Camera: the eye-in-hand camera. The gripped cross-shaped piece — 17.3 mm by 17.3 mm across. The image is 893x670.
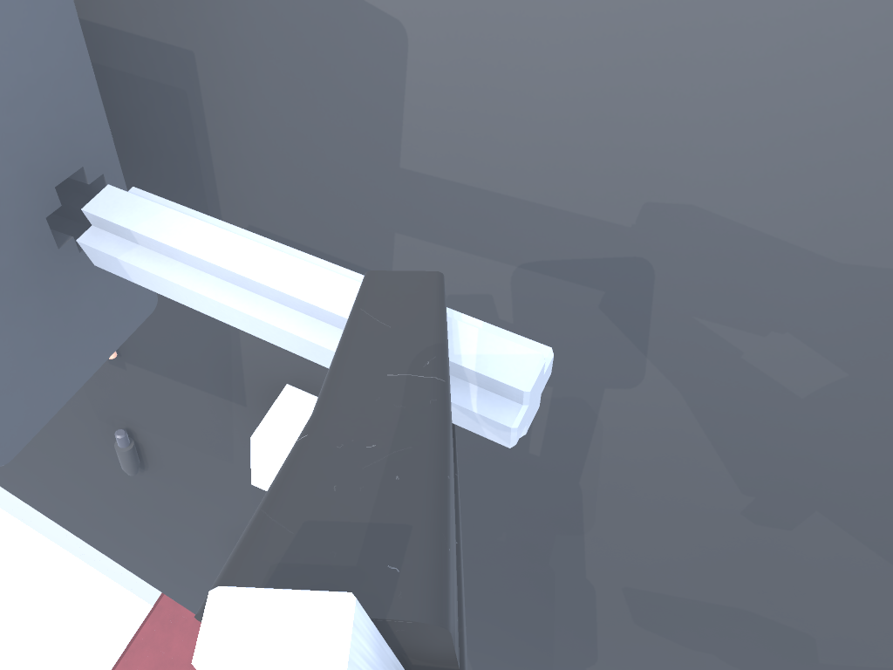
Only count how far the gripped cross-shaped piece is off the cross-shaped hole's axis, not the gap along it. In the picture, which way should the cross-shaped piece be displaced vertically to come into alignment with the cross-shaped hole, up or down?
Up
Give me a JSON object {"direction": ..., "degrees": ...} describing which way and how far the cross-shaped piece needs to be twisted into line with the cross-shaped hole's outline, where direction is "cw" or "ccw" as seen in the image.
{"direction": "cw", "degrees": 11}
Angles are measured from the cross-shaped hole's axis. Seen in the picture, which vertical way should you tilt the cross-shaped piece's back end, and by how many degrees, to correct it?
Up, 3°
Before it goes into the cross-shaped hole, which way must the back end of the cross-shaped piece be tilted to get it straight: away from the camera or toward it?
The back end must be tilted 9° away from the camera.
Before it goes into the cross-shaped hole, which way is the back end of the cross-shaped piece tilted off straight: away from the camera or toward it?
The back end is tilted 9° toward the camera.
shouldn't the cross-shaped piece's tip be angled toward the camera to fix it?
yes
